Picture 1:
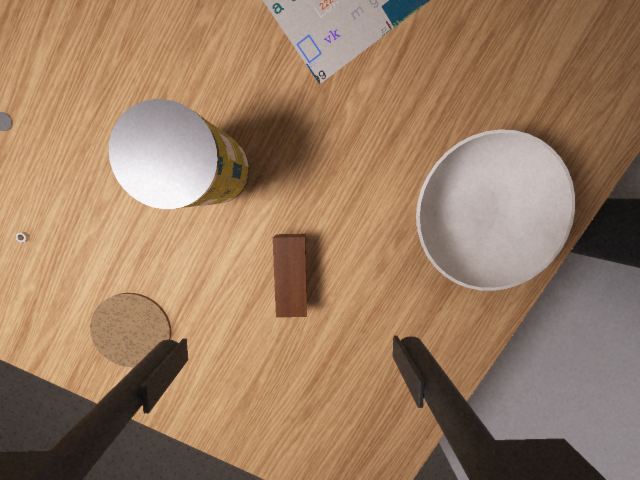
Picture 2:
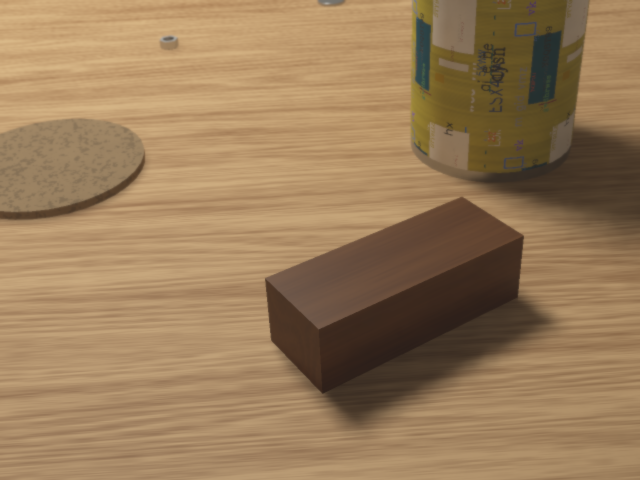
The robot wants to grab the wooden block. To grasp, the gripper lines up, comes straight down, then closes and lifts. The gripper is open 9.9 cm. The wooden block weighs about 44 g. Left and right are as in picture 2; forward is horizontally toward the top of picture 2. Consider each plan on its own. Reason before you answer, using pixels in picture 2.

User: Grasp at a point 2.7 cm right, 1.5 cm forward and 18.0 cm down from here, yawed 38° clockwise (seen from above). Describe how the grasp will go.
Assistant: Open fingertips: [530, 363] and [508, 196]
Their height above the table: 1.1 cm
Way in: clear.
The fingers overlap it by 1.5 cm from their tips.
They meet a corner or a slope.
That's too steep for friction to hold.
Answer: It slips out as the fingers close.

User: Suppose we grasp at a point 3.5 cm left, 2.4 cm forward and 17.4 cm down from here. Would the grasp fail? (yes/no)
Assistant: Open fingertips: [276, 191] and [427, 320]
Their height above the table: 1.7 cm
Way in: clear.
The fingers overlap it by 1.0 cm from their tips.
Width at the pads: 3.2 cm
Once gripped, the pads press on it head-on.
Weight: about 44 g
Center of mass: [397, 288], 0.5 cm horizontally from the middle of where it's gripped
The pads can hold that.
Answer: no

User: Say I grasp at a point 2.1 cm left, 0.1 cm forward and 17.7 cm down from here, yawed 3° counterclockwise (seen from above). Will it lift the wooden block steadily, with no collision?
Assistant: Open fingertips: [303, 230] and [485, 371]
Their height above the table: 1.4 cm
Way in: clear.
The fingers overlap it by 1.3 cm from their tips.
Width at the pads: 3.2 cm
Once gripped, the pads press on it head-on.
Weight: about 44 g
Center of mass: [397, 288], 0.6 cm horizontally from the middle of where it's gripped
The pads can hold that.
Answer: Yes

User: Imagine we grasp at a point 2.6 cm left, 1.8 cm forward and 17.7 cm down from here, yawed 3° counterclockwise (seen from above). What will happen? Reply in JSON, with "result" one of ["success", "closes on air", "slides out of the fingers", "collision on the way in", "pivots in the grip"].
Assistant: Open fingertips: [293, 206] and [463, 334]
Their height above the table: 1.4 cm
Way in: clear.
The fingers overlap it by 1.3 cm from their tips.
Width at the pads: 3.2 cm
Once gripped, the pads press on it head-on.
Weight: about 44 g
Center of mass: [397, 288], 0.1 cm horizontally from the middle of where it's gripped
The pads can hold that.
Answer: {"result": "success"}
